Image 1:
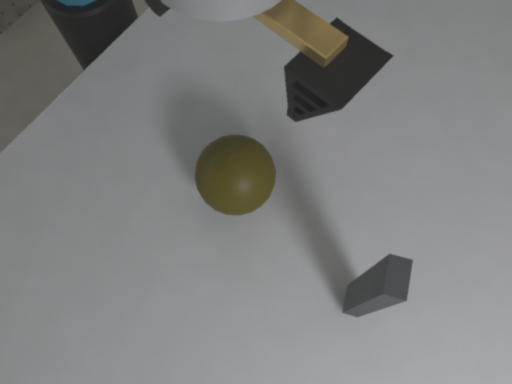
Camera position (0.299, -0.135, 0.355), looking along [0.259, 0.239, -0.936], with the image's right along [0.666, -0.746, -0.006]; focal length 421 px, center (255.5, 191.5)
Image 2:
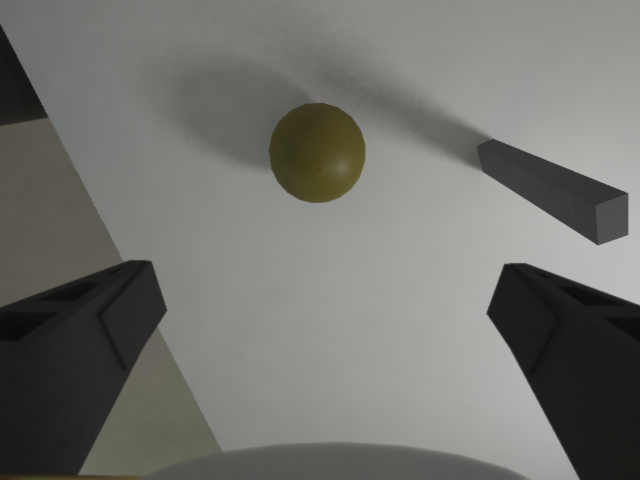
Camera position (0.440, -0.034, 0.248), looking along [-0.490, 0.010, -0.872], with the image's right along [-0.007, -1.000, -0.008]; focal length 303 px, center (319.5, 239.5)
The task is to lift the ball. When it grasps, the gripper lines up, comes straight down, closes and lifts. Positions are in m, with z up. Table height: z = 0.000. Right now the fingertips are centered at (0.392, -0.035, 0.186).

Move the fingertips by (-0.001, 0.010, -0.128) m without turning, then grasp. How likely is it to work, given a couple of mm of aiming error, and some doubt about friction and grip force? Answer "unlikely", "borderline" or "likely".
unlikely
